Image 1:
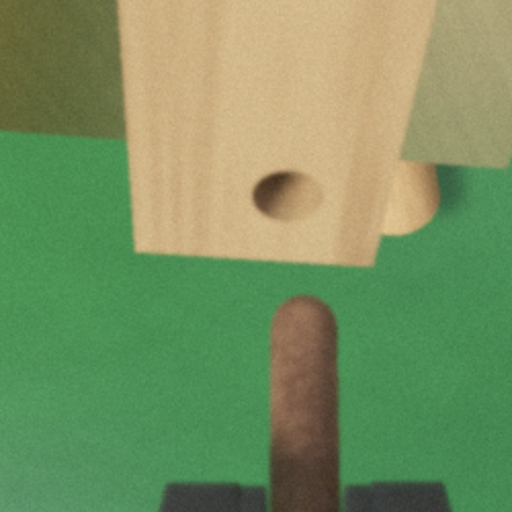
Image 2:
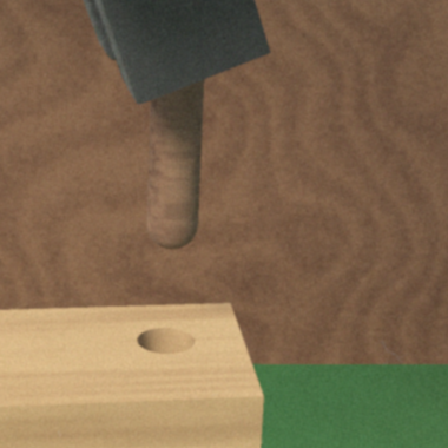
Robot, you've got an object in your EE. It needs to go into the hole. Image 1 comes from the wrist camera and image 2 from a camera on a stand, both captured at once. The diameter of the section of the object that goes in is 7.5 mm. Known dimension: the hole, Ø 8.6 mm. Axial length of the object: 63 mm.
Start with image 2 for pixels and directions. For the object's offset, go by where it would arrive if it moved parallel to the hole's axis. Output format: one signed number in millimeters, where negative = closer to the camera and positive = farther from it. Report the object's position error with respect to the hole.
2.0

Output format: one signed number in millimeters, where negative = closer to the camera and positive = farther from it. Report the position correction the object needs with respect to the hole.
-2.0
